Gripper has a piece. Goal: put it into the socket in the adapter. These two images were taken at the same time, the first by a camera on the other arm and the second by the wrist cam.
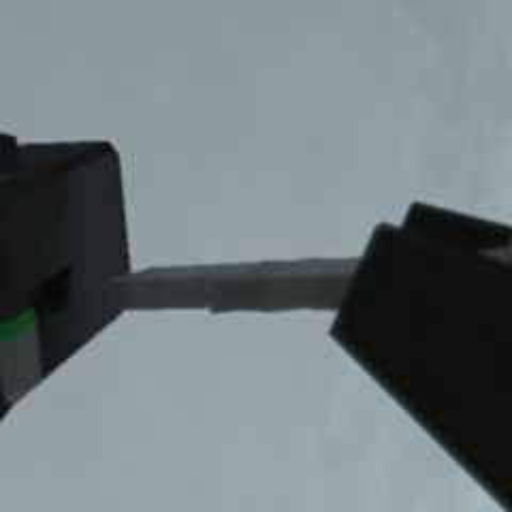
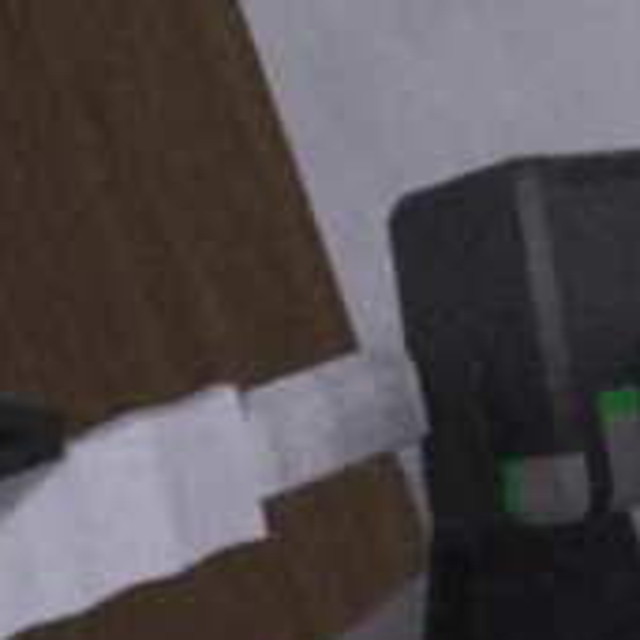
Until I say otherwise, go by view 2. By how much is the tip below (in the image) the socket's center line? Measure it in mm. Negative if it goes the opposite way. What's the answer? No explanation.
-2.6

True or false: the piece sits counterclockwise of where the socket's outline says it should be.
False.

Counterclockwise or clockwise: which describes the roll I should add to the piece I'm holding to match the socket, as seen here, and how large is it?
Counterclockwise, 9.3°.

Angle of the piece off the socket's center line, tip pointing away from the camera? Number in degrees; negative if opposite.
-5.5

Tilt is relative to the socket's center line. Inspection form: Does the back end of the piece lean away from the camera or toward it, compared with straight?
The back end leans 5.5° away from the camera.
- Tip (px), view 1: (127, 289)
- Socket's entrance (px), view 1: (52, 294)
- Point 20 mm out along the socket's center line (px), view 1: (227, 295)
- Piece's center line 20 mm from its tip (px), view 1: (290, 283)
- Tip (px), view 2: (411, 394)
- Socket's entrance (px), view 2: (495, 415)
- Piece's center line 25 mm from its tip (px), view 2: (86, 516)
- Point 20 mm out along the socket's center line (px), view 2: (261, 461)
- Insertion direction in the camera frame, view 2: [0.78, 0.00, 0.63]
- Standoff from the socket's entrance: 7.4 mm
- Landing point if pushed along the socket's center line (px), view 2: (492, 379)
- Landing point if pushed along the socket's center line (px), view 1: (66, 289)

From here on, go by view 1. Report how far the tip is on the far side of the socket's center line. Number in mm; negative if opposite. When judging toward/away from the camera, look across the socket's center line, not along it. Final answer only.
2.6

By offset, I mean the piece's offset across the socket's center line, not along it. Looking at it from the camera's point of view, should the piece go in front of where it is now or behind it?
front
